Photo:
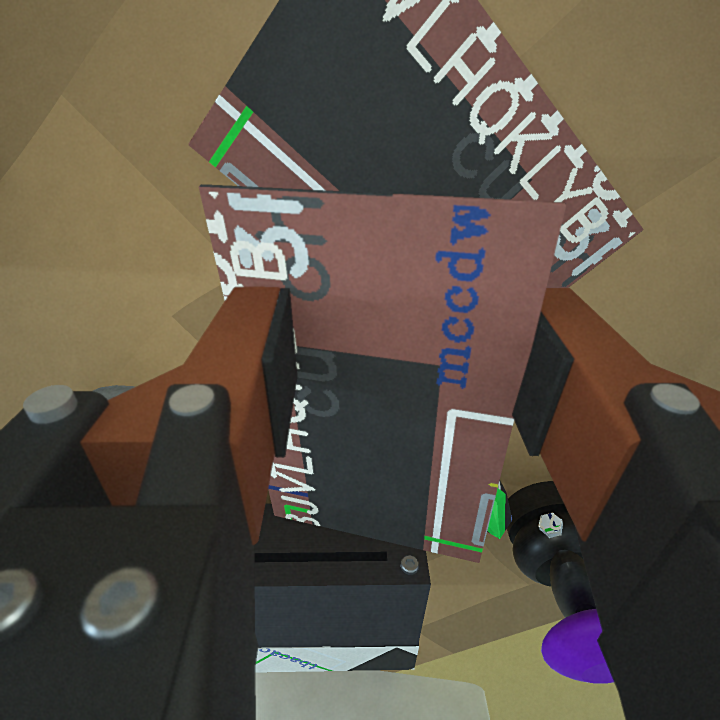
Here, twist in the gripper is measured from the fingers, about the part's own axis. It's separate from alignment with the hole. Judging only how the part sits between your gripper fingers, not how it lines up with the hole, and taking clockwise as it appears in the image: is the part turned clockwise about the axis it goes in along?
Yes
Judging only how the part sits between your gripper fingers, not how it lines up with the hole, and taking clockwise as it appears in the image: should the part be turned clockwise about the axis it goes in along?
No
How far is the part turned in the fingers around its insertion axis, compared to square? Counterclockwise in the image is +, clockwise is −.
-16°
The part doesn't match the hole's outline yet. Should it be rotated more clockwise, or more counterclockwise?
It should be rotated more counterclockwise.
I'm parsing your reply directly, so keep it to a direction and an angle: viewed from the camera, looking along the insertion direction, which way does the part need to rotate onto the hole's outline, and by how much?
counterclockwise 16°
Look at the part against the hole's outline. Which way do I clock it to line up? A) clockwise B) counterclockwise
B
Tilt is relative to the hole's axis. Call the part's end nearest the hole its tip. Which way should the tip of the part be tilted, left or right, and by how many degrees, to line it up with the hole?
Left, 2 degrees
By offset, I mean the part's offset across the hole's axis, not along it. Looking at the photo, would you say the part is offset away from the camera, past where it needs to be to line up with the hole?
No
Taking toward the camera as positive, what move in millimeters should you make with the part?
-9.2 mm
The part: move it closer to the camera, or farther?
Farther
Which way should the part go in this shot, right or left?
It should go left.
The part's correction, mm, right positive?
-21.8 mm
